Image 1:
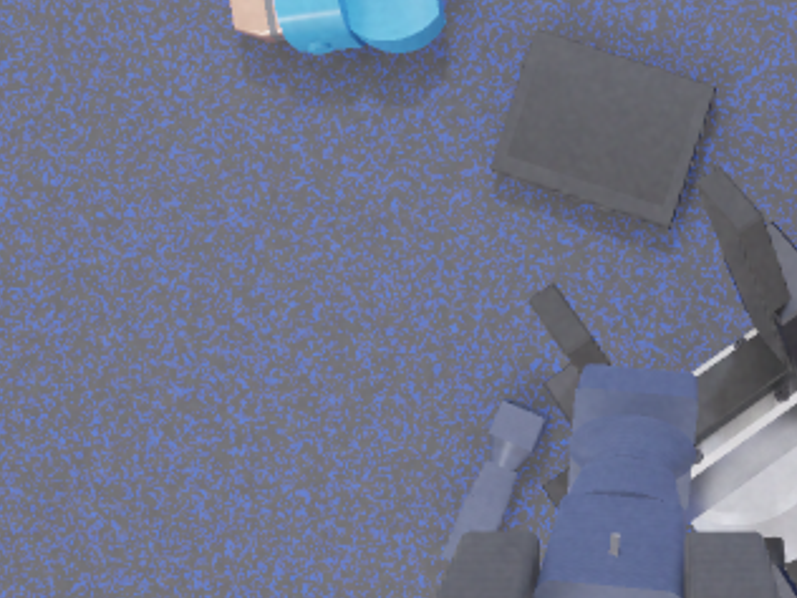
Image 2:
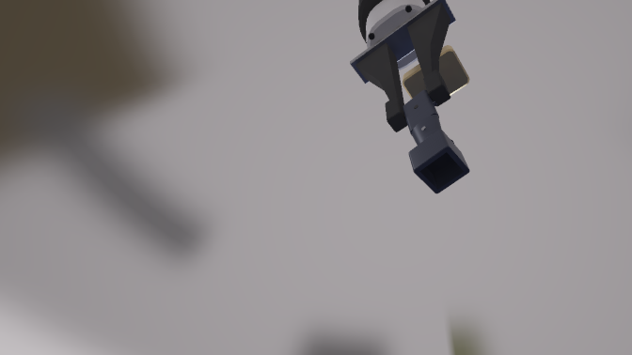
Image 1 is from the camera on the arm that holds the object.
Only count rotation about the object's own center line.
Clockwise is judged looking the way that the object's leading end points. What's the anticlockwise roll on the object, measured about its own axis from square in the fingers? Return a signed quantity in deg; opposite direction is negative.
-5

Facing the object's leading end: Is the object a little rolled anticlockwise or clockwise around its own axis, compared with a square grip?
anticlockwise

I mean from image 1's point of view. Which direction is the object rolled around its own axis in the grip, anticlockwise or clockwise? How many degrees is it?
5° clockwise
